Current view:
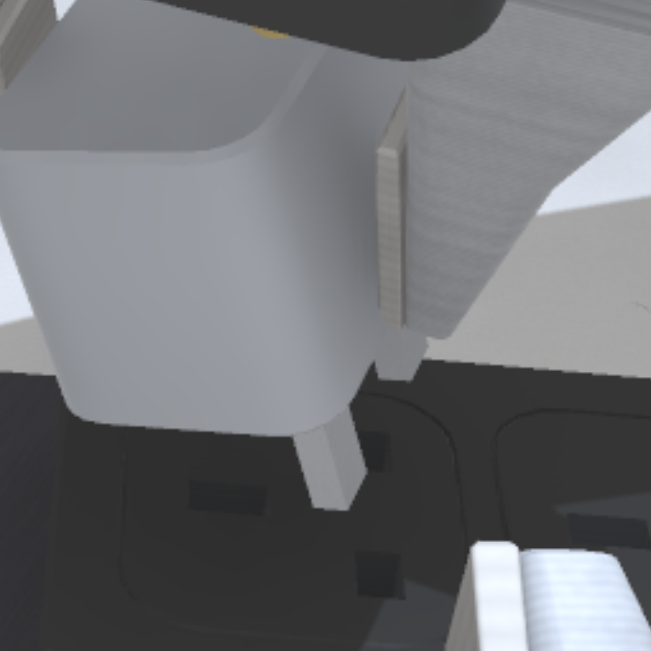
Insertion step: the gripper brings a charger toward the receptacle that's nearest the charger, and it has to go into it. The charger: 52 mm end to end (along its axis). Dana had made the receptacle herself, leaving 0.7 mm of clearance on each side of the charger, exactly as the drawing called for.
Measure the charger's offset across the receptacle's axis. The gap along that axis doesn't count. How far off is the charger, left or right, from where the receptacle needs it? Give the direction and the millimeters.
1.1 mm left

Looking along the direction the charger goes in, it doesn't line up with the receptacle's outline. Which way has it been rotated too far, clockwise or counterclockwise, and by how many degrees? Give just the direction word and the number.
clockwise 22

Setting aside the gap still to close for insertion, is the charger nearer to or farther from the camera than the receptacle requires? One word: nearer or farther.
farther

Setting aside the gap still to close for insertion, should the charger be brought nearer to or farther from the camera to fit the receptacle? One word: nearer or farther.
nearer

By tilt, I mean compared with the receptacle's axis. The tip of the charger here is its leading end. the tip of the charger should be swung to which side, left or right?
left
